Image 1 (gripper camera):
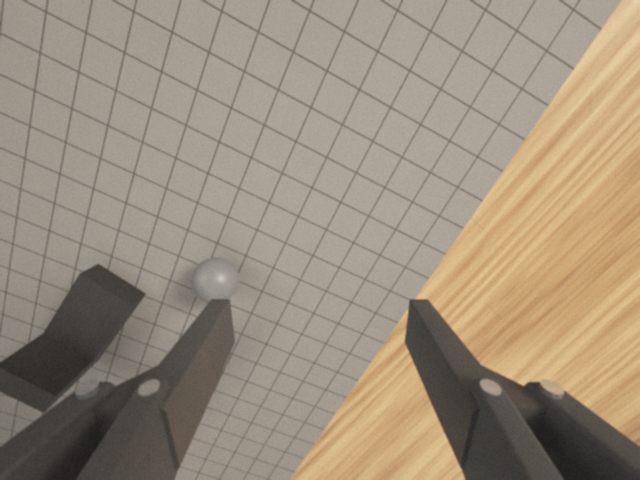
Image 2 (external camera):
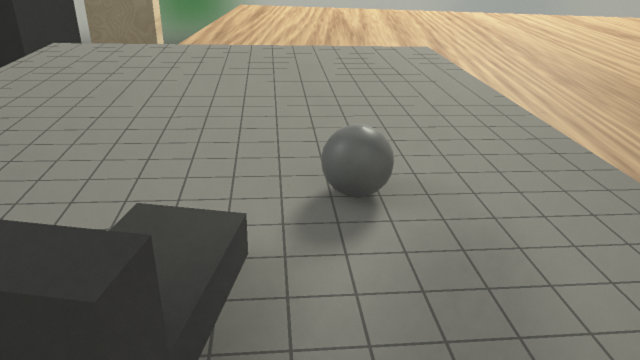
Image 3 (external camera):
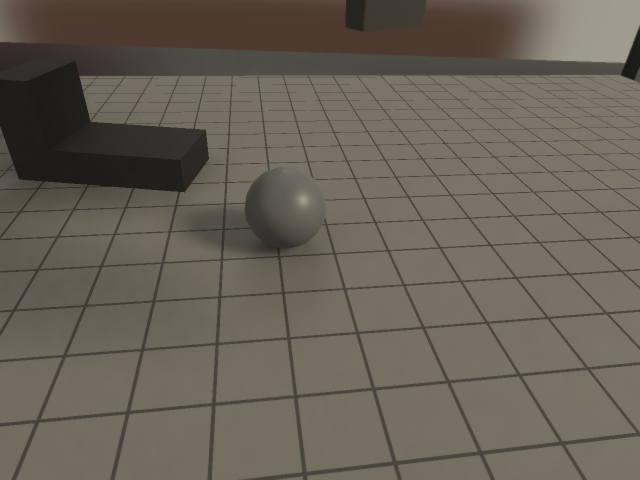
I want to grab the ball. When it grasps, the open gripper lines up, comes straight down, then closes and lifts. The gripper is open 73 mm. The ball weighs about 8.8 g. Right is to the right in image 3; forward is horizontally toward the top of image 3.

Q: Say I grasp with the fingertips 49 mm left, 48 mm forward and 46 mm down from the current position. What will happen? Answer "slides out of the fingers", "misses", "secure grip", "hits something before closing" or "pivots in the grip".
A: misses
